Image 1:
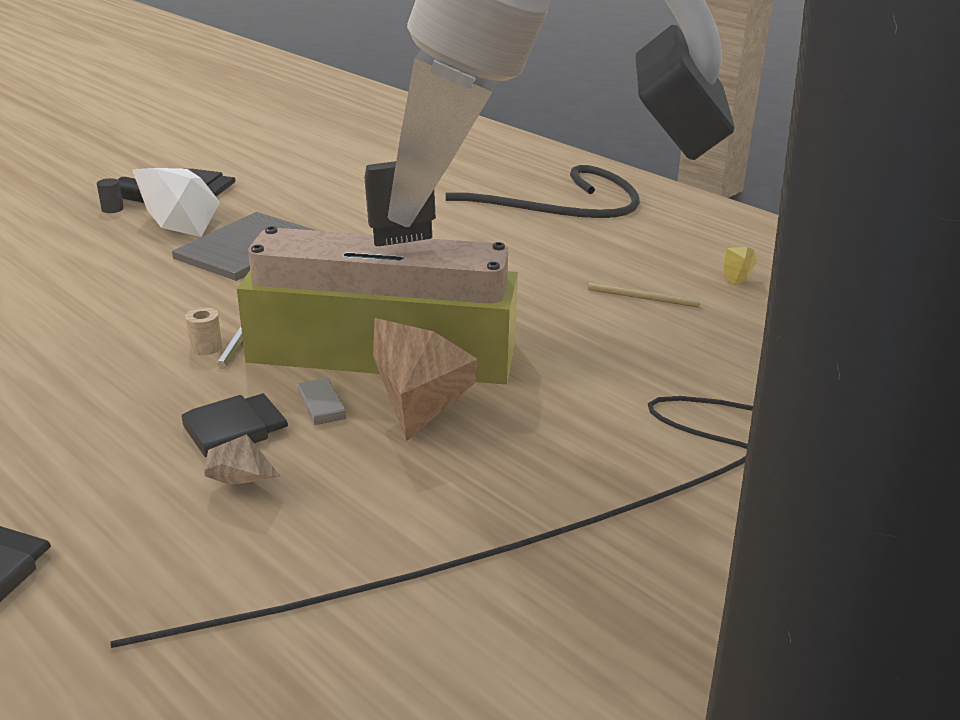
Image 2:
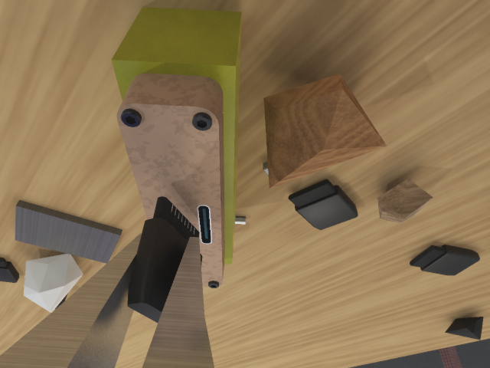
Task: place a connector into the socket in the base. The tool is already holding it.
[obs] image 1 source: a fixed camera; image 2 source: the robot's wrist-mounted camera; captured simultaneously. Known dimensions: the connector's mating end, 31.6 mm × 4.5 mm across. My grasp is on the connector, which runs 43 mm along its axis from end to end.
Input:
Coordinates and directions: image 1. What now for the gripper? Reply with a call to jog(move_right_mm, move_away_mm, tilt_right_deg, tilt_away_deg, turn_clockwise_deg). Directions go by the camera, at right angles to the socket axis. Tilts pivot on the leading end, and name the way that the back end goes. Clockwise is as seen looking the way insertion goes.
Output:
jog(-16.3, -6.3, 2, 0, 24)
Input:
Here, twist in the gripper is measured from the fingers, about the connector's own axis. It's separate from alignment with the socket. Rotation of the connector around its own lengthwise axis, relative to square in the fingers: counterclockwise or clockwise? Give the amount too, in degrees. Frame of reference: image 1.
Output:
Counterclockwise, 24°
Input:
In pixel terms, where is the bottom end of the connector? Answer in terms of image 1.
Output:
[403, 241]
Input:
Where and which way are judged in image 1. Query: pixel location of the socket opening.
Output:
[373, 256]
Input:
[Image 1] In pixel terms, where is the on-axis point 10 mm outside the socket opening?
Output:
[372, 239]
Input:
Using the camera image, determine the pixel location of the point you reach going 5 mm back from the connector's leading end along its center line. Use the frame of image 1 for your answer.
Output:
[403, 232]
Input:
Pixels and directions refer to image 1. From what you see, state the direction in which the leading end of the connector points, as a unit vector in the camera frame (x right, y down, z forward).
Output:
[0.02, 0.85, 0.53]
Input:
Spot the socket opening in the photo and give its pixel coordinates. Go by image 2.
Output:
[205, 225]
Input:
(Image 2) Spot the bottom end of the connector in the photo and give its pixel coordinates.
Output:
[179, 216]
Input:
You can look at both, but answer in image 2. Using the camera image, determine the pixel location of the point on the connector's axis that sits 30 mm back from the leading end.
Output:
[168, 283]
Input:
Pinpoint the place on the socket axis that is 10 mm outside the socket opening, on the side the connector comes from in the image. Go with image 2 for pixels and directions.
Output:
[202, 244]
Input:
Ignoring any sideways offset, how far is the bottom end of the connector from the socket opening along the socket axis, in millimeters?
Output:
5.6 mm
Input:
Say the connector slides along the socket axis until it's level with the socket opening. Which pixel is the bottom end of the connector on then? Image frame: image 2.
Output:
[181, 206]
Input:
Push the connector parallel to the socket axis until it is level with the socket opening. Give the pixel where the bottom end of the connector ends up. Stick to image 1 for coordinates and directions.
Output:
[403, 250]
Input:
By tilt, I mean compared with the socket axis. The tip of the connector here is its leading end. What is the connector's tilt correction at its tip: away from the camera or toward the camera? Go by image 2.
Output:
The tip needs 2° away from the camera.
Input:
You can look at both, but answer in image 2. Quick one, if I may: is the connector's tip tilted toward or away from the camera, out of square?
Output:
Toward
